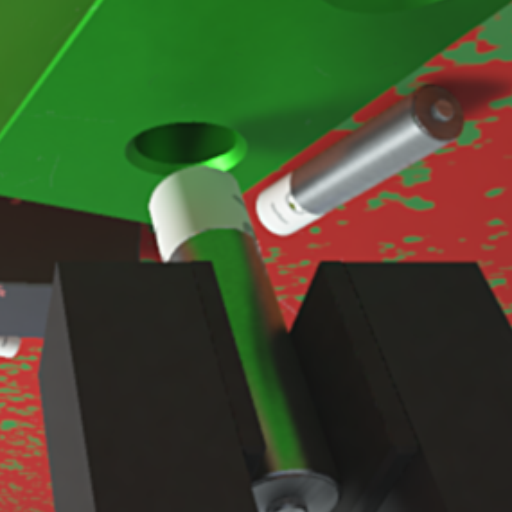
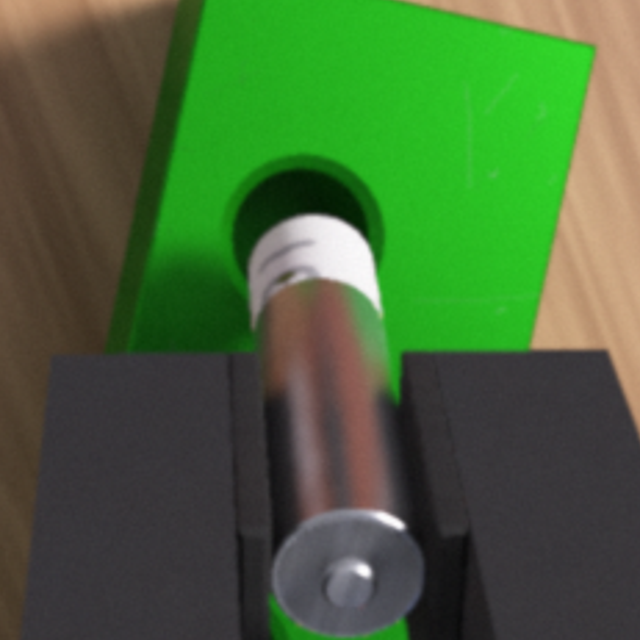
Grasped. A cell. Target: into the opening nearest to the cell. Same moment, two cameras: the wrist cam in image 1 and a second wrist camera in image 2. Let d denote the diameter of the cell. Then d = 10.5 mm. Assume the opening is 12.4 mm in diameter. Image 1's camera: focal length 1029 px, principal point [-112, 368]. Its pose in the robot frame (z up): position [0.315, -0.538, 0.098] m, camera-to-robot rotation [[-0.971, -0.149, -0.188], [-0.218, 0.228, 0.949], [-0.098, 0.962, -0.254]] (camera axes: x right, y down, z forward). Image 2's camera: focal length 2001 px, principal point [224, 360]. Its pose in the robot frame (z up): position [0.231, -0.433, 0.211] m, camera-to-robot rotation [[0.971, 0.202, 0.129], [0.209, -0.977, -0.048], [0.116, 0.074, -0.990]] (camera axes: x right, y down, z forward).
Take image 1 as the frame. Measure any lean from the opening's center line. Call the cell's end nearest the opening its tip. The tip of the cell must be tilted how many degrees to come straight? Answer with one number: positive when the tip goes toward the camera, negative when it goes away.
+24°
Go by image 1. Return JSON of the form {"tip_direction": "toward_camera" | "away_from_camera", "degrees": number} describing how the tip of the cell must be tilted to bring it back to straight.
{"tip_direction": "toward_camera", "degrees": 24}
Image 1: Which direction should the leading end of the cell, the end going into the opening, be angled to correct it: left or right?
right
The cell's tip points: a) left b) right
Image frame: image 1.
a
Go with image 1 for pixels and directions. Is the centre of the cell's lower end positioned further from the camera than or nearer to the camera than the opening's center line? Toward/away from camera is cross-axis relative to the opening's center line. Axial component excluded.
nearer
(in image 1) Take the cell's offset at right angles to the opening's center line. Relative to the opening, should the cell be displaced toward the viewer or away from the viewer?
Away from the viewer
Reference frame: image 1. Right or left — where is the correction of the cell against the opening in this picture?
Left
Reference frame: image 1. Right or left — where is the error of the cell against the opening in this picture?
Right
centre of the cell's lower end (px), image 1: [193, 198]
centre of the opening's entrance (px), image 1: [184, 150]
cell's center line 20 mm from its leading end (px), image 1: [229, 318]
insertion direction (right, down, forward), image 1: [0.10, -0.96, 0.25]
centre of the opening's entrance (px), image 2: [302, 238]
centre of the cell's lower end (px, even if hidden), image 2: [310, 269]
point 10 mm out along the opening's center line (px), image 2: [321, 239]
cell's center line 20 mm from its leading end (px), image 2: [325, 390]
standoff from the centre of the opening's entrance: 7.6 mm
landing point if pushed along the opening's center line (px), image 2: [297, 267]
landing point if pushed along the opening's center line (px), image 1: [195, 141]
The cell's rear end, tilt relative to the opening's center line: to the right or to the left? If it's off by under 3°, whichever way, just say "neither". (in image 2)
left
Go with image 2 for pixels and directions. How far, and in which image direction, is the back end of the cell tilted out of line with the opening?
5° to the left
